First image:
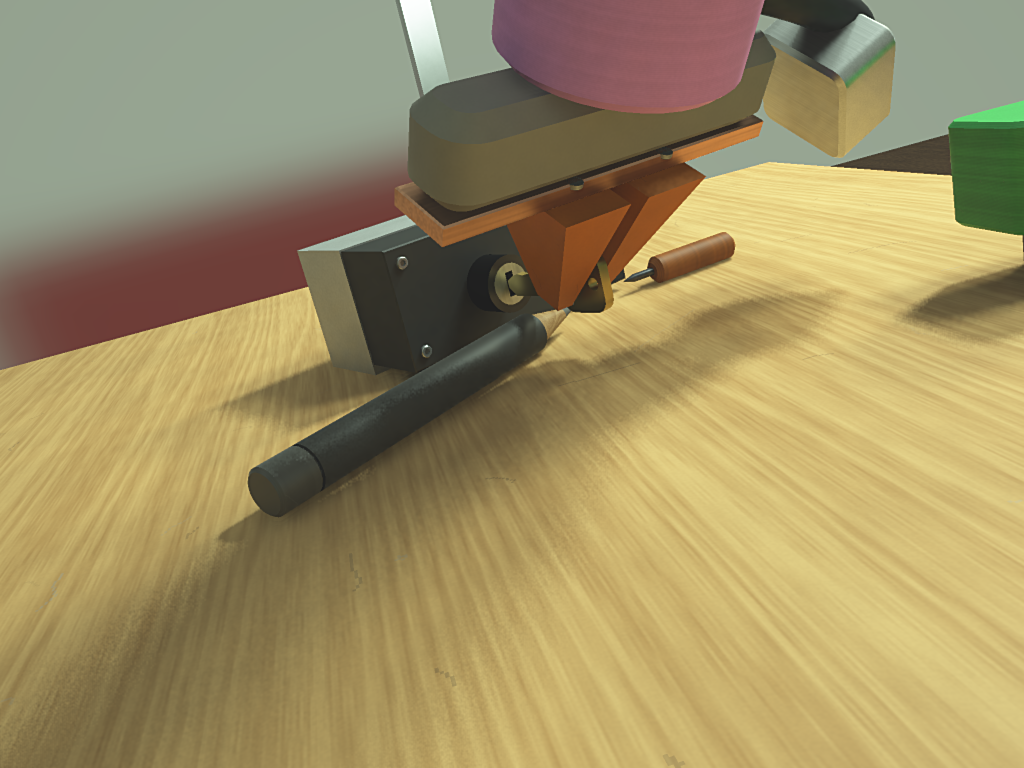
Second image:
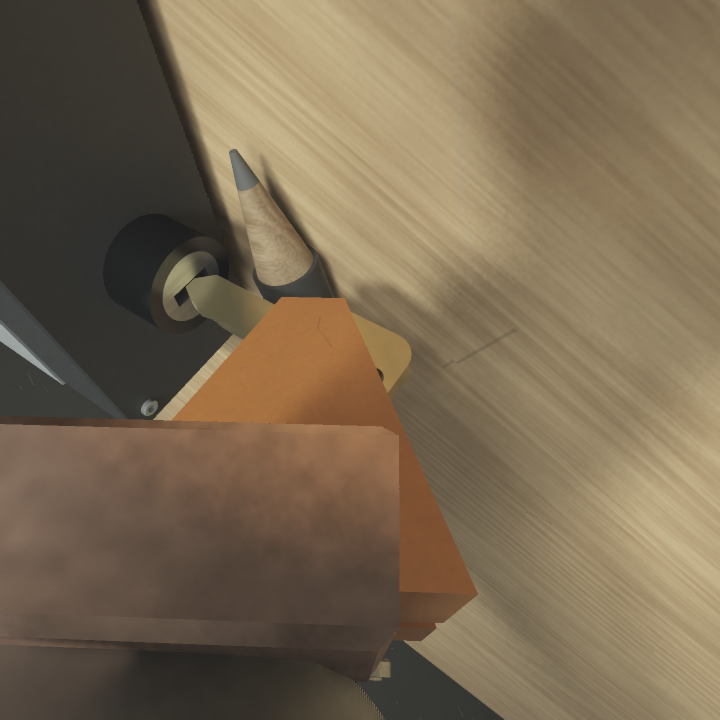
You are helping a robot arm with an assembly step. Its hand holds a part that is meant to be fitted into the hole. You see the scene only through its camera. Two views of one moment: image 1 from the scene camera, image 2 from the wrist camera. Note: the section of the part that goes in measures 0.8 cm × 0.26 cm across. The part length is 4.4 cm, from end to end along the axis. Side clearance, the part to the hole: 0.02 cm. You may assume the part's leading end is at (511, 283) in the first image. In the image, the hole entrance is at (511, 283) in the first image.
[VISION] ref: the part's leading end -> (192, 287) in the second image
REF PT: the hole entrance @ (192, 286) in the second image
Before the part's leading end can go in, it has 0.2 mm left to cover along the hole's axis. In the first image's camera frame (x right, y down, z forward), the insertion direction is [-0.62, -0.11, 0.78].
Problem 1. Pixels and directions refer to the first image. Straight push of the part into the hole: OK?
Yes. It's lined up and straight, so guide it straight in.
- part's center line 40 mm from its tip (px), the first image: (596, 282)
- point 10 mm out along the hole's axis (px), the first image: (529, 284)
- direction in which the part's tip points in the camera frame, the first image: [-0.64, -0.08, 0.76]
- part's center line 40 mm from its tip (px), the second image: (370, 383)
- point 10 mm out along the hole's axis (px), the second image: (232, 308)
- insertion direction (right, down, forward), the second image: [-0.84, -0.44, 0.33]
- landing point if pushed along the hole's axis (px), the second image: (191, 286)
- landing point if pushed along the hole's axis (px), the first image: (511, 283)
